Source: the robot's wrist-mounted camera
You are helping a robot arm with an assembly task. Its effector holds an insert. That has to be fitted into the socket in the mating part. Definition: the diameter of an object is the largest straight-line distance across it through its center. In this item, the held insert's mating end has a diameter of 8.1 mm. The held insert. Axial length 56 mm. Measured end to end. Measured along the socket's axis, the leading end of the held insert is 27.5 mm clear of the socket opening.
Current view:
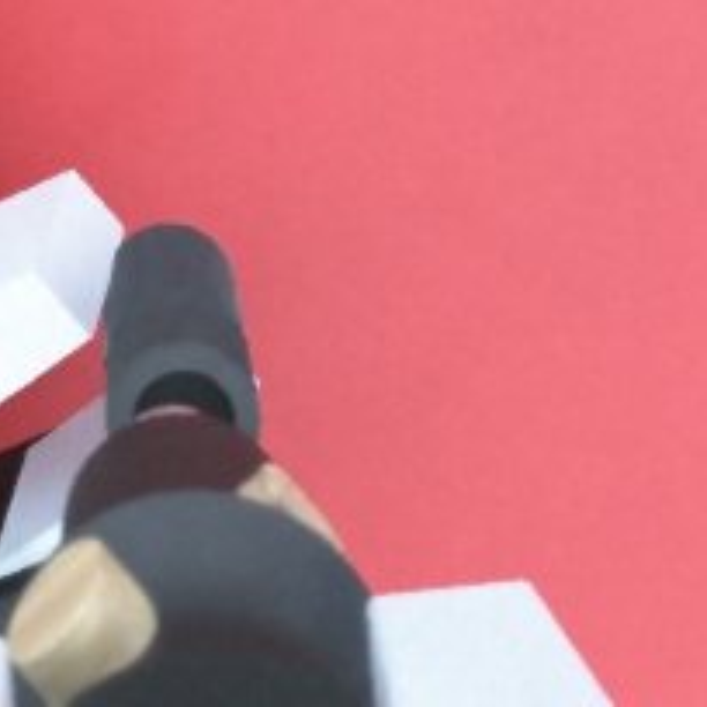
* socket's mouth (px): [183, 423]
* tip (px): [172, 468]
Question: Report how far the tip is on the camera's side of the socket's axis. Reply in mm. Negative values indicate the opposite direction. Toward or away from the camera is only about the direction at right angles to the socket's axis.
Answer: 13
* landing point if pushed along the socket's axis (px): [153, 264]
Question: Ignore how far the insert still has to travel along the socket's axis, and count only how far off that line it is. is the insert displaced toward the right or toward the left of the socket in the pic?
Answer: toward the left
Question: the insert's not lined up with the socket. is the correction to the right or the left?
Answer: to the right
